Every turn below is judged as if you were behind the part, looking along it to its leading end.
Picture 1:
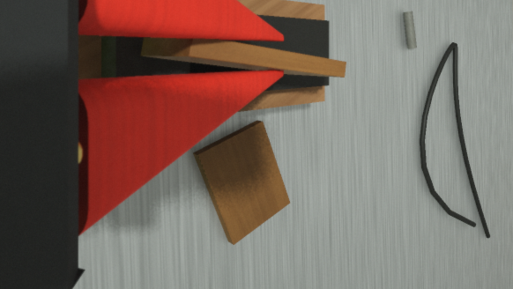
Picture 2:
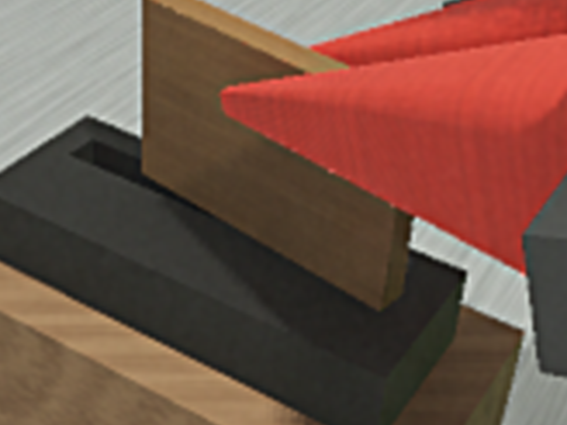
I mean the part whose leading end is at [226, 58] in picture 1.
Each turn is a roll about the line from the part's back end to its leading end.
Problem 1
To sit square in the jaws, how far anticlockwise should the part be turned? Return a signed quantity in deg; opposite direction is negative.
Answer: 9
